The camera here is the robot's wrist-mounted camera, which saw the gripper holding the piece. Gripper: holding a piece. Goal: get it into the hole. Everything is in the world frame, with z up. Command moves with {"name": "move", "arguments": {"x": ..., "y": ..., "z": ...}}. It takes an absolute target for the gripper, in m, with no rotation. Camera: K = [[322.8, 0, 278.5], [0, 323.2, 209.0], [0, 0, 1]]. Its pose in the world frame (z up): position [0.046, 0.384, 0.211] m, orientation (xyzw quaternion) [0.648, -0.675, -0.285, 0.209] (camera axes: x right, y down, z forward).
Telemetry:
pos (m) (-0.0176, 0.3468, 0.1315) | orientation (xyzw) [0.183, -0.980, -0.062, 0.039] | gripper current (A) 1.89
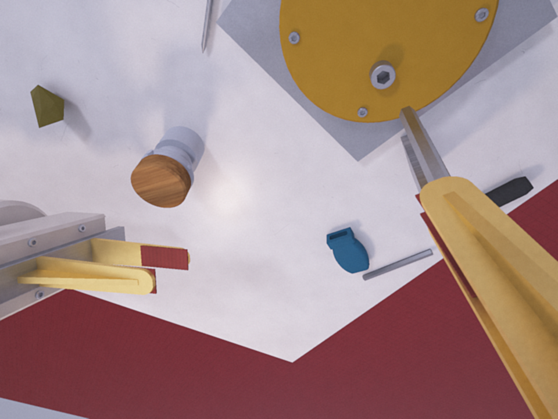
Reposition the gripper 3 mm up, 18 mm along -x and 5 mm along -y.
{"name": "move", "arguments": {"x": -0.0356, "y": 0.3418, "z": 0.1345}}

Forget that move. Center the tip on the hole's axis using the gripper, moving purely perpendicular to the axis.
{"name": "move", "arguments": {"x": -0.0180, "y": 0.3496, "z": 0.1315}}

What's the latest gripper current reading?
1.89 A
